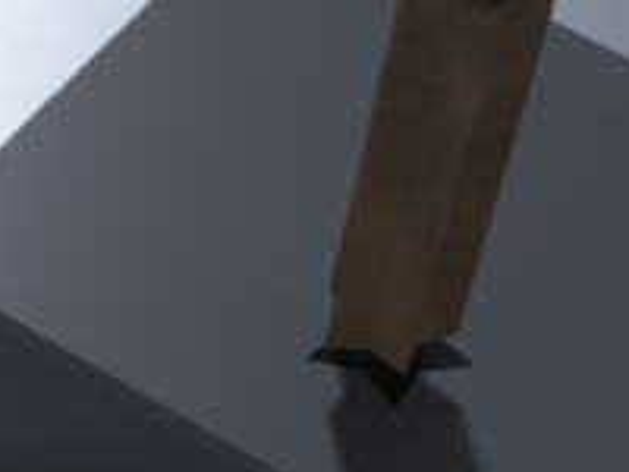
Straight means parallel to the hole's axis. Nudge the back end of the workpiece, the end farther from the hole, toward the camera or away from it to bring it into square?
Toward the camera
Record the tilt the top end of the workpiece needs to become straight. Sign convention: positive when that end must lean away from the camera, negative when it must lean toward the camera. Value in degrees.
-3°
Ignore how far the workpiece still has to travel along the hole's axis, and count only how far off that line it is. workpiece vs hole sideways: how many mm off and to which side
0.7 mm, left
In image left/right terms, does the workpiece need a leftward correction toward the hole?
No
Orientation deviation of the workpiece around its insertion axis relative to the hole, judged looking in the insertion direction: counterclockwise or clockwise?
counterclockwise
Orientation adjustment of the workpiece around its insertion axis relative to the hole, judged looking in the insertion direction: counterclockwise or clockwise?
clockwise
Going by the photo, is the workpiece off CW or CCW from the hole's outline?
It's off 10° CCW.
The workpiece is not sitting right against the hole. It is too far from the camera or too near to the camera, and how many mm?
Too near to the camera, by 1.7 mm.
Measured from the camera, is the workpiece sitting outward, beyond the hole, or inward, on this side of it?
Inward
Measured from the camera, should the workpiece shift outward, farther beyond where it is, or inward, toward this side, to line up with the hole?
Outward
